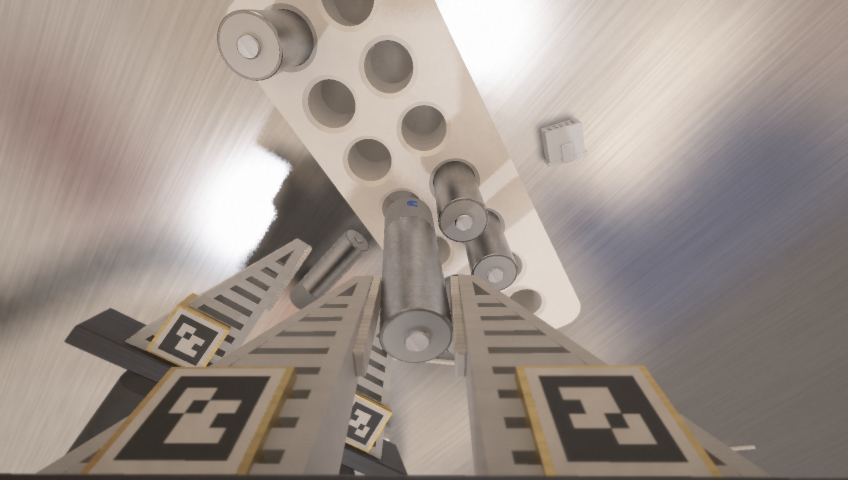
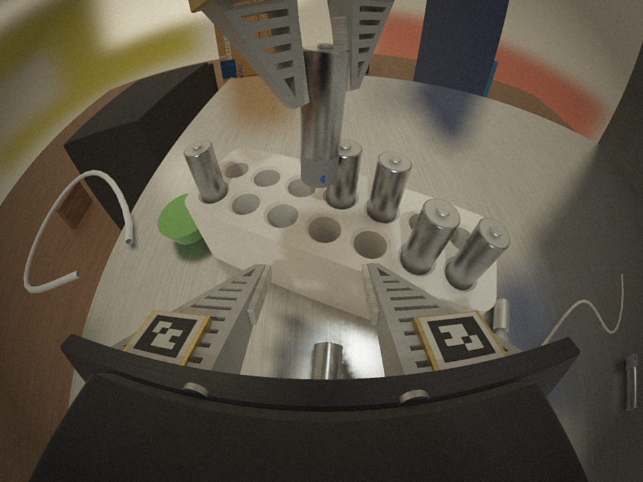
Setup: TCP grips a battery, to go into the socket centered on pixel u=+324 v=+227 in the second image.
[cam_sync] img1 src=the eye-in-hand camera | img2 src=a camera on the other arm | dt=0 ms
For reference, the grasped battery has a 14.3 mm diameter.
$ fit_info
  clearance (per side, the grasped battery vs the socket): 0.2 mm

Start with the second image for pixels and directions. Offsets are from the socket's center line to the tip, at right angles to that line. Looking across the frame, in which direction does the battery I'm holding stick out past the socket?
To the left.
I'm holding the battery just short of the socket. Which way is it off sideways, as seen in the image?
Left.
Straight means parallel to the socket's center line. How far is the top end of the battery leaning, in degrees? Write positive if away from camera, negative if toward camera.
+1.8°
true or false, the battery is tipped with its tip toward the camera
true
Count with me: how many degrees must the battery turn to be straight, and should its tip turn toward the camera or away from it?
1.8 degrees, away from the camera.
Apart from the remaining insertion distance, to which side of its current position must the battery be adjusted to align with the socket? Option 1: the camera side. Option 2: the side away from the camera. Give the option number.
1
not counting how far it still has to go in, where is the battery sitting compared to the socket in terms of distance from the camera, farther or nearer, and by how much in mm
farther, 8 mm
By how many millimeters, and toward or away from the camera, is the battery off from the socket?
8 mm away from the camera.
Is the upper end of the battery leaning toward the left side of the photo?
No
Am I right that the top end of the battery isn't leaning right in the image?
No
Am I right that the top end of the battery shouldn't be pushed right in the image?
Yes
